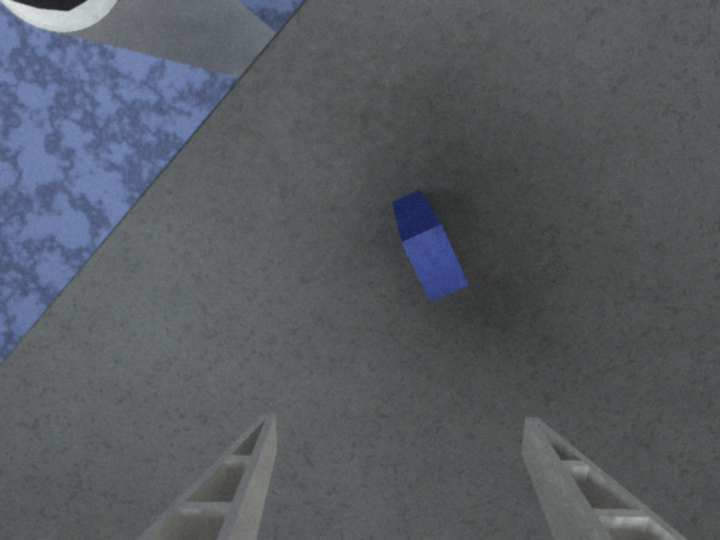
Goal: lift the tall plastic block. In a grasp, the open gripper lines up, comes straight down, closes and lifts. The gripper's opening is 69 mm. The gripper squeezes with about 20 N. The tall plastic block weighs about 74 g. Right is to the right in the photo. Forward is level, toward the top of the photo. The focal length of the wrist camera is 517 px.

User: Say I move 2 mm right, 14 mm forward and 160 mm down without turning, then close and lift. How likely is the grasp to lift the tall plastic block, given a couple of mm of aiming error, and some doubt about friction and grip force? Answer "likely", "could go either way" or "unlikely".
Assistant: unlikely

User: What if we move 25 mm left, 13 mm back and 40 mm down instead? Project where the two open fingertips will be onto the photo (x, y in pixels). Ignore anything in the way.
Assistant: (229, 395) and (419, 398)
